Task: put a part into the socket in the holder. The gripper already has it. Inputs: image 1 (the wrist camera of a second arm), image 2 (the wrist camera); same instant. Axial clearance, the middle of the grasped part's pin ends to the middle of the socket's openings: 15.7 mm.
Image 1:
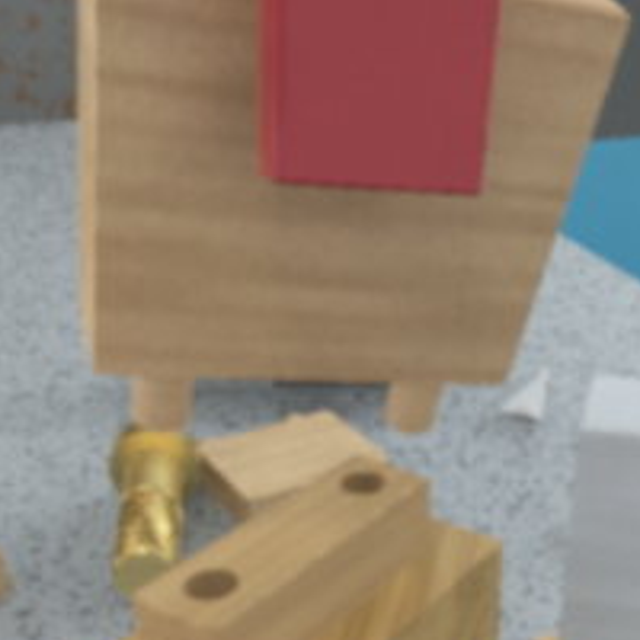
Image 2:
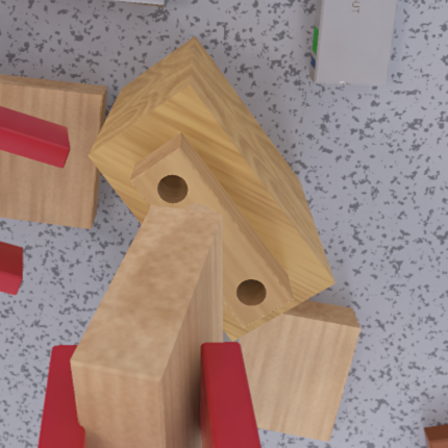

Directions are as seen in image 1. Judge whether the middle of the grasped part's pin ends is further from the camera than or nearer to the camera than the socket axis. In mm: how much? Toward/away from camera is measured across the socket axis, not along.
nearer, 2.0 mm
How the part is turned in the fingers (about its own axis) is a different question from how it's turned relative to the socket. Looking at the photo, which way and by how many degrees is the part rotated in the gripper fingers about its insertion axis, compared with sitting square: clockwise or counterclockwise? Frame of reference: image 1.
counterclockwise, 2°
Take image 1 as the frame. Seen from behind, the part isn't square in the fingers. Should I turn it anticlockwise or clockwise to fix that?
clockwise
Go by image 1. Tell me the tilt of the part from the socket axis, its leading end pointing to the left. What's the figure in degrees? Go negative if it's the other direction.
13
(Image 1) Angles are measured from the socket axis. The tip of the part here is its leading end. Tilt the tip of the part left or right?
Right
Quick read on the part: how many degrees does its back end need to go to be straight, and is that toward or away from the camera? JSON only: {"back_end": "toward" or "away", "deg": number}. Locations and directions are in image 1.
{"back_end": "away", "deg": 10}
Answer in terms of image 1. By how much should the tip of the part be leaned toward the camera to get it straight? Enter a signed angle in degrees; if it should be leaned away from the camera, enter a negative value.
10°
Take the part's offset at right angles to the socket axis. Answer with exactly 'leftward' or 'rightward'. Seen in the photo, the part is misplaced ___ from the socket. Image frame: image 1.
rightward
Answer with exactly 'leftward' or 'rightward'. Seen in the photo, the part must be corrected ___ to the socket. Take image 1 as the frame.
leftward
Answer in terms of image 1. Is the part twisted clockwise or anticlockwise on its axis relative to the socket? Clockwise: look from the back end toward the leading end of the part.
clockwise
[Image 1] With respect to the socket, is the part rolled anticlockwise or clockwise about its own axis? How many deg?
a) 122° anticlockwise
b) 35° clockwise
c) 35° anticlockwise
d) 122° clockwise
b
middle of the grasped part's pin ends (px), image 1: (290, 421)
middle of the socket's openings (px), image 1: (292, 529)
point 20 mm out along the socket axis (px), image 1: (276, 379)
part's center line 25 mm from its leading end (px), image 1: (326, 211)
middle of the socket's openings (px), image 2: (212, 241)
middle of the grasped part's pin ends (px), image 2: (201, 278)
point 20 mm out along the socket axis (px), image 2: (213, 286)
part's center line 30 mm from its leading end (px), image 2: (160, 393)
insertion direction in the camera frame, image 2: [0.12, -0.29, 0.95]
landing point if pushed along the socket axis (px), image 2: (202, 244)
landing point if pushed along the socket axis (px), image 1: (302, 537)
